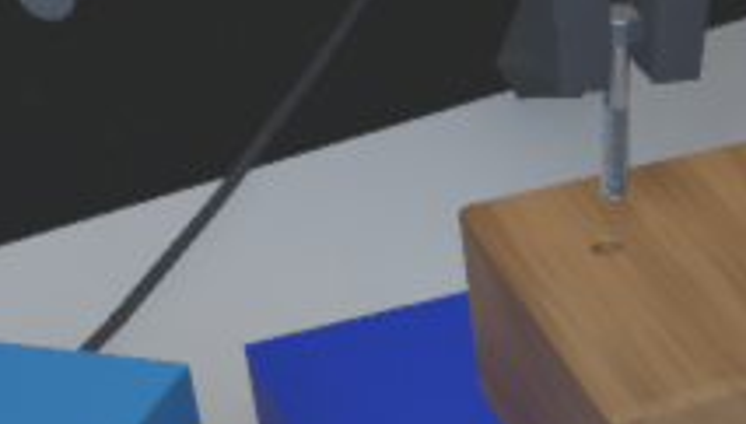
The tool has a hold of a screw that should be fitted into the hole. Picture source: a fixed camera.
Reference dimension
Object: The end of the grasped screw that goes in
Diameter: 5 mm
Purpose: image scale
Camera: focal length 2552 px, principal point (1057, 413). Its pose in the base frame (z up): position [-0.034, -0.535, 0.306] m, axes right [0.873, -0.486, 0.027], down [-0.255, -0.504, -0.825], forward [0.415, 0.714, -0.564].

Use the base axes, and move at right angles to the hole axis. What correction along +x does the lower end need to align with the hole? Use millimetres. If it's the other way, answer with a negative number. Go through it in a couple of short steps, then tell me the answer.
Move right ≈ -2.1 mm, along [0.95, -0.32, 0.00]
Move to the far side ≈ -5.5 mm, along [0.32, 0.95, 0.00]
x: -2.1 × 0.95 + -5.5 × 0.32 = -3.8 mm
Answer: -3.8

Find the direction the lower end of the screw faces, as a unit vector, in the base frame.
[-0.09, -0.01, -1.00]

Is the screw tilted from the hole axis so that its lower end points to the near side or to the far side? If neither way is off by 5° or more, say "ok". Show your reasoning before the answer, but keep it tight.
Lower end at (614, 192)
30 mm back along its center line: (616, 40)
If it were straight, that would be at (602, 43)
The difference has a component of 2.8 px to the far side
At about 2.52 px/mm, that's 2.8 / 2.52 = 1.1 mm
Its top leans asin(1.1 / 30) = 2° that way, so its lower end points to the near side
Answer: ok

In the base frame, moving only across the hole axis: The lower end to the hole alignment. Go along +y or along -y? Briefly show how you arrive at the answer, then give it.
Move right ≈ -2.1 mm, along [0.95, -0.32, 0.00]
Move to the far side ≈ -5.5 mm, along [0.32, 0.95, 0.00]
y: -2.1 × -0.32 + -5.5 × 0.95 = -4.6 mm
Answer: -y

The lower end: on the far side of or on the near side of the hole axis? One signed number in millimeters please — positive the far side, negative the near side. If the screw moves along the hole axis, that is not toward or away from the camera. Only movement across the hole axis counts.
5.5

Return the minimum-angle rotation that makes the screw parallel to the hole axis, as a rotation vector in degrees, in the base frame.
[1, -5, 0]

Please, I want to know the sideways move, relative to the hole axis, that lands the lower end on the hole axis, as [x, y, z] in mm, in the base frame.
[-3.7, -4.5, 0.0]

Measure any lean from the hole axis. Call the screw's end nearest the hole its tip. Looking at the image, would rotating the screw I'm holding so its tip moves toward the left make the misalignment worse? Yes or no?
Yes

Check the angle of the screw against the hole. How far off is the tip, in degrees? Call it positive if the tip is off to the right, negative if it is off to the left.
-5°

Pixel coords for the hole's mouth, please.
(607, 246)

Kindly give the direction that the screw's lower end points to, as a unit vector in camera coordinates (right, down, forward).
[-0.10, 0.85, 0.52]

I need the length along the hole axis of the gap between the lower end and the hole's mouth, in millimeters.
8.1

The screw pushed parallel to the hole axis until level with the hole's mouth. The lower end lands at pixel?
(617, 231)

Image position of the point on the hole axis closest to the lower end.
(604, 208)

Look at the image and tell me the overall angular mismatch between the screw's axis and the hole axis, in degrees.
5
